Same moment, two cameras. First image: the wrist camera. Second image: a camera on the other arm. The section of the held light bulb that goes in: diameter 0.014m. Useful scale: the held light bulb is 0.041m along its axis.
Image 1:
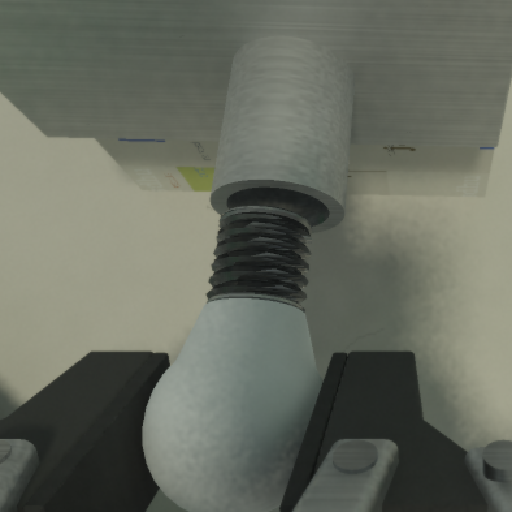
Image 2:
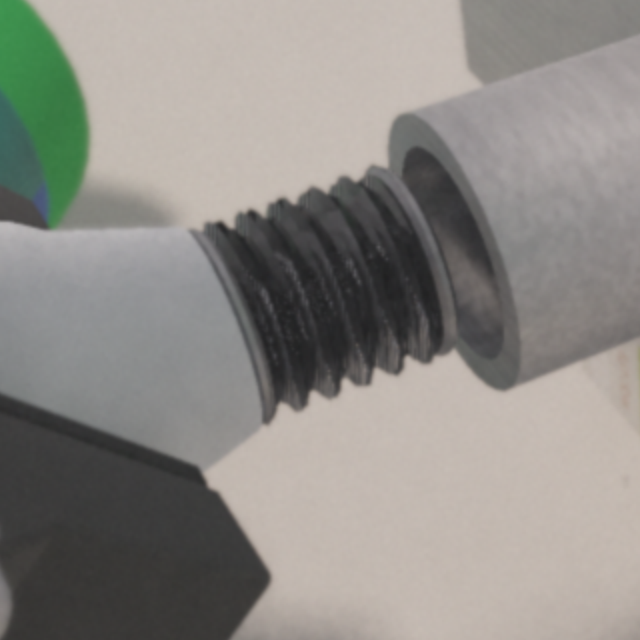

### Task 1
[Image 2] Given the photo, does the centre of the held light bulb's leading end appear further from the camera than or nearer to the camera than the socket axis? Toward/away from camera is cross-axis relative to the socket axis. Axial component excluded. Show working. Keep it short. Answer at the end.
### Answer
Image 2: leading end at [416, 259], socket at [451, 254]
Image 1: leading end at [267, 222], socket at [278, 209]
Let g be the gap along the axis, d the offset away from image 2's camera, and s the offset downward in image 2
s ≈ -0.5 mm
In image 2 it looks 2.3 mm out along the axis: 0.96 g + 0.29 d = 2.3
In image 1 it looks -1.4 mm across the axis (right is positive): -0.59 d + 0.81 s = -1.4
Solving: g = 1.9 mm, d = 1.7 mm
Answer: Further
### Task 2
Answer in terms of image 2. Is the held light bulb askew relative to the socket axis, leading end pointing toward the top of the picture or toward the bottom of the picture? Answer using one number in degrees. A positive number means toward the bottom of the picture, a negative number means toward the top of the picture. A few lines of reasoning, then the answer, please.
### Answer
Leading end at [416, 259]
20 mm back along its center line: [127, 362]
If it were straight, that would be at [128, 364]
The difference has a component of 2.1 px toward the top of the picture
At about 15.94 px/mm, that's 2.1 / 15.94 = 0.1 mm
Its rear end leans asin(0.1 / 20) = 0° that way
Answer: 0
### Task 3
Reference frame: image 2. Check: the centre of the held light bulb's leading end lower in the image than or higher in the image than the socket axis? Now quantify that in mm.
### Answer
Higher, 0.5 mm
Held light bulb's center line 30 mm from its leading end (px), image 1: [240, 429]
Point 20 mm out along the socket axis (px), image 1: [263, 340]
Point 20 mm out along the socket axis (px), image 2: [163, 359]
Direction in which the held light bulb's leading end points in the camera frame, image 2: [0.84, -0.35, 0.40]
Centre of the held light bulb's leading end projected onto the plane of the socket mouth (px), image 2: [442, 250]
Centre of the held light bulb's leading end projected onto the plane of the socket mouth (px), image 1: [268, 211]
